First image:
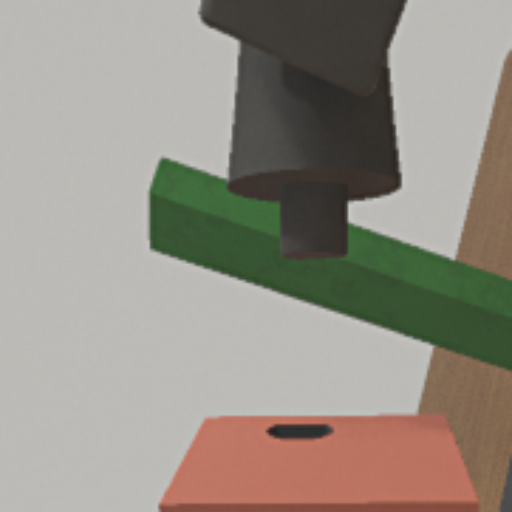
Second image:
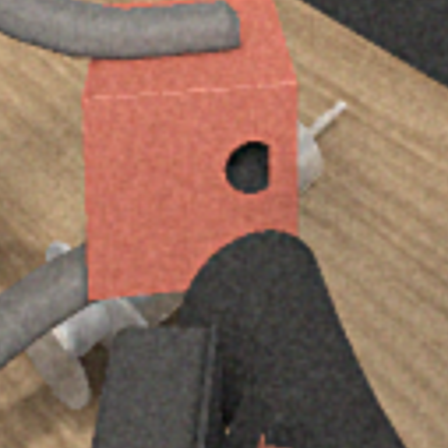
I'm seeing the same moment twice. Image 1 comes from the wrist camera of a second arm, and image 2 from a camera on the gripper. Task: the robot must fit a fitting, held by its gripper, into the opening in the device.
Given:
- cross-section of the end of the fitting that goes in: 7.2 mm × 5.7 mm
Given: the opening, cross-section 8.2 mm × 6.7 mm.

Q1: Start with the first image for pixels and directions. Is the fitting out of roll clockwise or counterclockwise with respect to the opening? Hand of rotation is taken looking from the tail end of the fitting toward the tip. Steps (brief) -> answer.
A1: Across its tip, its midline runs from [285, 258] to [344, 254]
Matched to the opening, that would run from [281, 256] to [348, 256]
So it's rolled about 26° clockwise
Answer: clockwise
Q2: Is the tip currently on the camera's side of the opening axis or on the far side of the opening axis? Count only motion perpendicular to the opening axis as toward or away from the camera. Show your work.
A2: The first image: tip at [314, 256], opening at [300, 430]
The second image: tip at [235, 271], opening at [252, 167]
Let g be the gap along the axis, d the offset away from the first image's camera, and s the offset to the right in the first image
s ≈ 2.1 mm
In the first image it looks 18.4 mm out along the axis: 0.96 g + 0.28 d = 18.4
In the second image it looks -4.1 mm across the axis (right is positive): 1.0 d - 0.09 s = -4.1
Solving: g = 20.3 mm, d = -3.9 mm
Answer: camera's side
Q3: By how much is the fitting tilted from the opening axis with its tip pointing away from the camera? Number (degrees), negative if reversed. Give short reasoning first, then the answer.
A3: If it were straight, the fitting would be seen about 84° from end-on
It's seen about 97° from end-on
Its tail end leans 97 - 84 = 13° away from the camera, so its tip points towards the camera
Answer: -13
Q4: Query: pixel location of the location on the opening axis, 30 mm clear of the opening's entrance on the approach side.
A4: [292, 157]
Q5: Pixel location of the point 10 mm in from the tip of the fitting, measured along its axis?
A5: [313, 156]
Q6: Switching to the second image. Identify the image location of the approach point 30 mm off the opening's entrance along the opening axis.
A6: [273, 300]
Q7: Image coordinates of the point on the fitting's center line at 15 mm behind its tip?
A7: [273, 350]
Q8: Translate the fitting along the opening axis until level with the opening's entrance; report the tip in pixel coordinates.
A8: [226, 184]
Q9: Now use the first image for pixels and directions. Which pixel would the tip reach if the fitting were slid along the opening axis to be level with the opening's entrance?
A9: [318, 439]
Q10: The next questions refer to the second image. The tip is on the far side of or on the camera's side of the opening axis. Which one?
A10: far side
